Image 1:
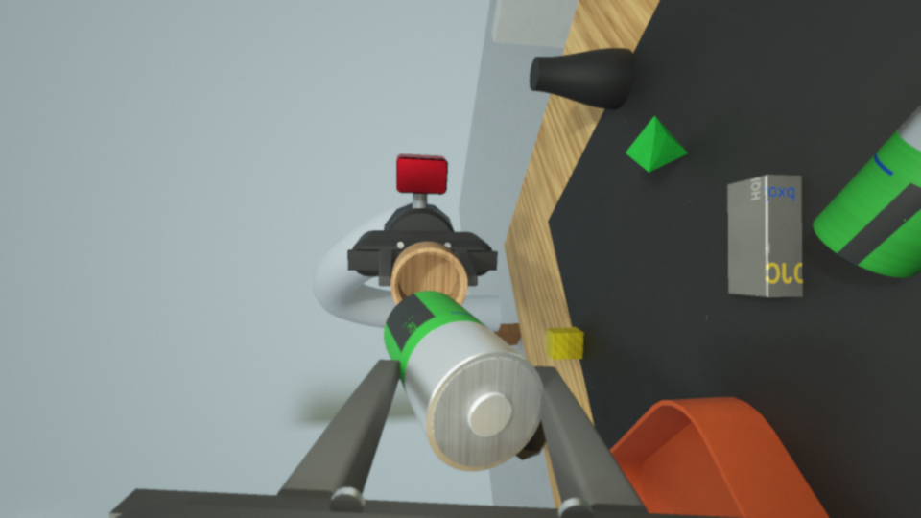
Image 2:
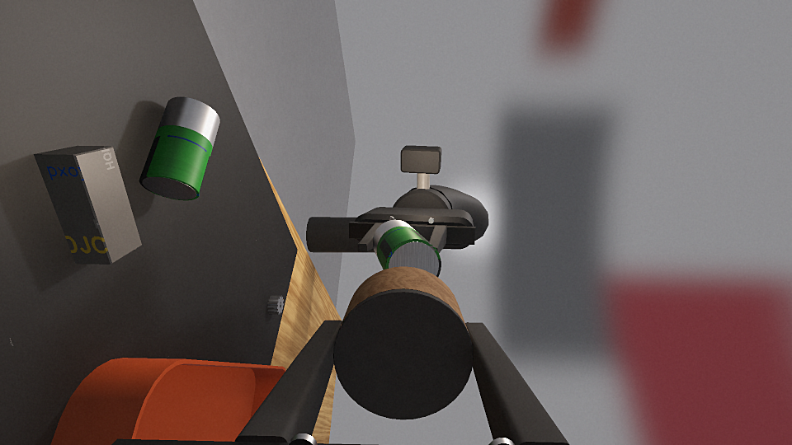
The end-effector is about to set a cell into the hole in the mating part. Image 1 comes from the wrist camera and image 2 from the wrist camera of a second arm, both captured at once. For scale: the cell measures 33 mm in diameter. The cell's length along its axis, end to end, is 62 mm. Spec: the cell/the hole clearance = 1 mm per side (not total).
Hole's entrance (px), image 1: x=429, y=286
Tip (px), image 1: x=425, y=331
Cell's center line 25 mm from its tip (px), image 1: x=445, y=356
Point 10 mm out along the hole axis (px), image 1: x=430, y=290
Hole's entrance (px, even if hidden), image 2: x=403, y=320
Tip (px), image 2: x=413, y=267
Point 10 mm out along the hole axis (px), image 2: x=403, y=309
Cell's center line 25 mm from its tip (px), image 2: x=404, y=255
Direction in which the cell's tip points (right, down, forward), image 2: [0.20, 0.19, -0.96]
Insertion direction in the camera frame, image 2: [-0.02, 0.18, -0.98]
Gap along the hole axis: 67.8 mm
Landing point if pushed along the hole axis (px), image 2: x=418, y=321
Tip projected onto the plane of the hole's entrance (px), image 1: x=419, y=286

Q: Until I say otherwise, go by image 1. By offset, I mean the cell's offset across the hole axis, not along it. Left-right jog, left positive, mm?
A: -5.5 mm

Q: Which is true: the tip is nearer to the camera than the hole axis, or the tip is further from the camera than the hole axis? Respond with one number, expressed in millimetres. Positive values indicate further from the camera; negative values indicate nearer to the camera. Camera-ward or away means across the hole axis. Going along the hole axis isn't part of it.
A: -0.9

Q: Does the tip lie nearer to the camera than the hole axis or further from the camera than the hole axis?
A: Nearer

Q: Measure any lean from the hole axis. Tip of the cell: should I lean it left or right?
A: Right.

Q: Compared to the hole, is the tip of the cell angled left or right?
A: Left.

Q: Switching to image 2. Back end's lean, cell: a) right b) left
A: b

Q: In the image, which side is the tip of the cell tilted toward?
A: Right
